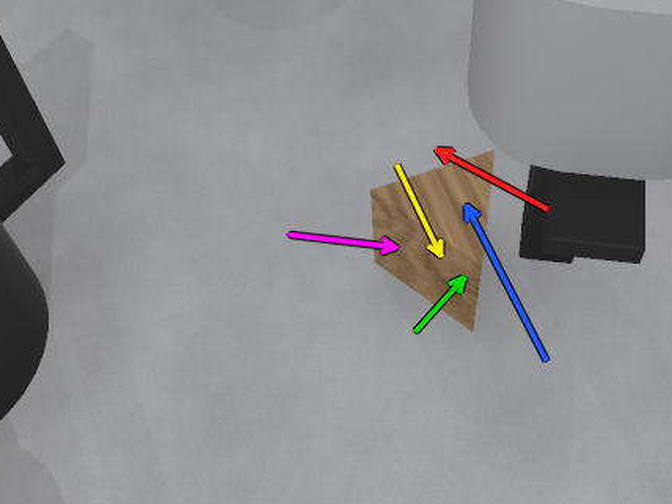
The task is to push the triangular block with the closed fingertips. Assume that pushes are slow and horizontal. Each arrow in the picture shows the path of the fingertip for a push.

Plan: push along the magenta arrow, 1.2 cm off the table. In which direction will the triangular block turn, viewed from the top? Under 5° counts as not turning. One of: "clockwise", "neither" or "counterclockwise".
neither

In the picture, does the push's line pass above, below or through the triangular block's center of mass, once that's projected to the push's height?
Through it

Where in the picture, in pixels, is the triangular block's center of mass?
(446, 238)

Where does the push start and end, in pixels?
From (290, 234) to (395, 247)
